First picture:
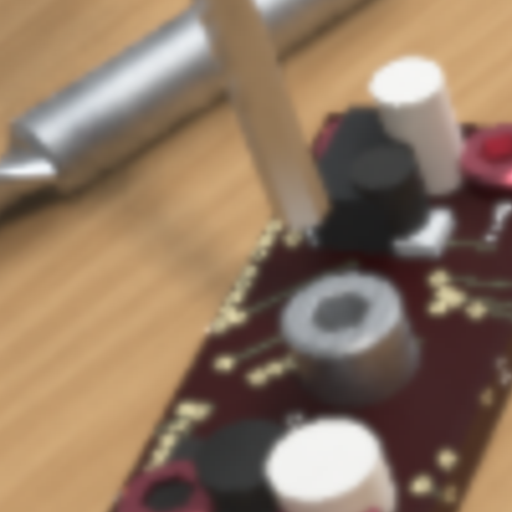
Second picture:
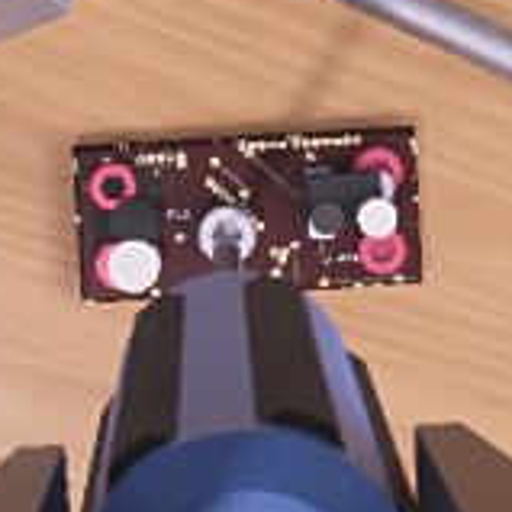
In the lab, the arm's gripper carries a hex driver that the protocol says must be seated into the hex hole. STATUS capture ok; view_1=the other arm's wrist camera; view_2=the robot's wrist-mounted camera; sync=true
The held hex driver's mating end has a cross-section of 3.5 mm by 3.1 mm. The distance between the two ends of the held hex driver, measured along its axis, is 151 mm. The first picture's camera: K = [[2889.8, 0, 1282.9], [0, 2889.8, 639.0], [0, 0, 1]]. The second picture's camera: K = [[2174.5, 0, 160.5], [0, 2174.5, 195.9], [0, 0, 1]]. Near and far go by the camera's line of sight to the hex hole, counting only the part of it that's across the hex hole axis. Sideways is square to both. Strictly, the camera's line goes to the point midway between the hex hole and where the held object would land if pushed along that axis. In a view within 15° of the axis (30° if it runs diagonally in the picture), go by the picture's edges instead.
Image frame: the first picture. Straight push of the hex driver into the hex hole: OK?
Yes. It's lined up and straight, so guide it straight in.
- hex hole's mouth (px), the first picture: (339, 310)
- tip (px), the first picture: (302, 214)
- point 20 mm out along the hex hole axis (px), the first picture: (250, 75)
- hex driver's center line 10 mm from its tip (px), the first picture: (258, 93)
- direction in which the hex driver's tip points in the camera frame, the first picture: [0.02, 0.64, 0.77]
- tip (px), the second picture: (226, 245)
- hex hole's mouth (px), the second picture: (226, 235)
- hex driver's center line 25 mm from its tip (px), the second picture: (228, 276)
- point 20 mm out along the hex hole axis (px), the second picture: (228, 257)
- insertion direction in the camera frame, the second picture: [0.02, -0.12, 0.99]
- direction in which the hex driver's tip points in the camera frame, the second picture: [0.02, -0.12, 0.99]
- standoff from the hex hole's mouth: 8.6 mm
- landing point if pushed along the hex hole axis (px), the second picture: (226, 236)
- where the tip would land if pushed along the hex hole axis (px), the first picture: (339, 311)
